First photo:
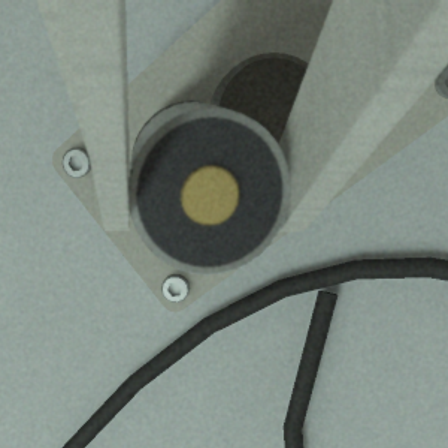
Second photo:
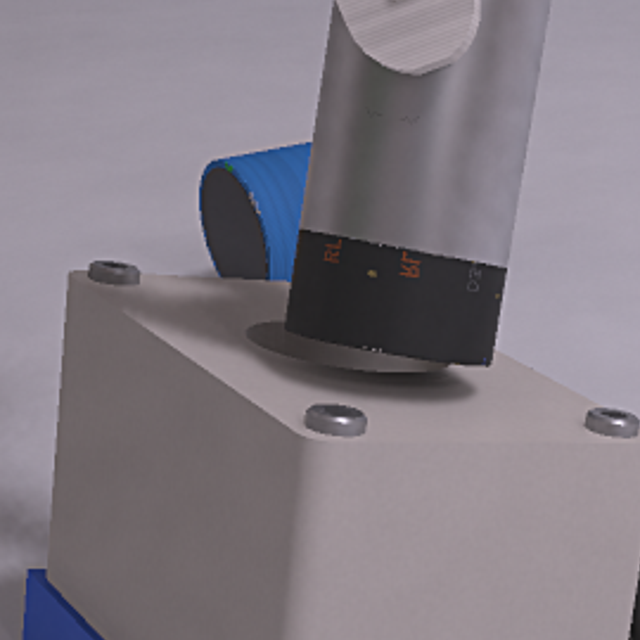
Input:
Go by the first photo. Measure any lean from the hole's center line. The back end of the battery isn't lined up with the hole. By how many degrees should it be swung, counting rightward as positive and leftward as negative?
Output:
-10°

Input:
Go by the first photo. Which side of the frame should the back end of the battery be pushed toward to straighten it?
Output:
Left

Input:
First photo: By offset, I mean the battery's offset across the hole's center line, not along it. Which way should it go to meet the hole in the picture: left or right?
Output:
Right

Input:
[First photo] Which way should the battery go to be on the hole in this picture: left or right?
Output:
right

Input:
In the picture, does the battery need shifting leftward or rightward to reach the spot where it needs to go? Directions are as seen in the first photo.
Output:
It needs shifting rightward.

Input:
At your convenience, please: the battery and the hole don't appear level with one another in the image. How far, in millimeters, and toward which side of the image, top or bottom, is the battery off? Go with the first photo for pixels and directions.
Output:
Toward the bottom, 9 mm

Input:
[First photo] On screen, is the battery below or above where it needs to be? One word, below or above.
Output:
below

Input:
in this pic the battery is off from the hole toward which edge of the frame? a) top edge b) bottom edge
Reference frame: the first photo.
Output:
b
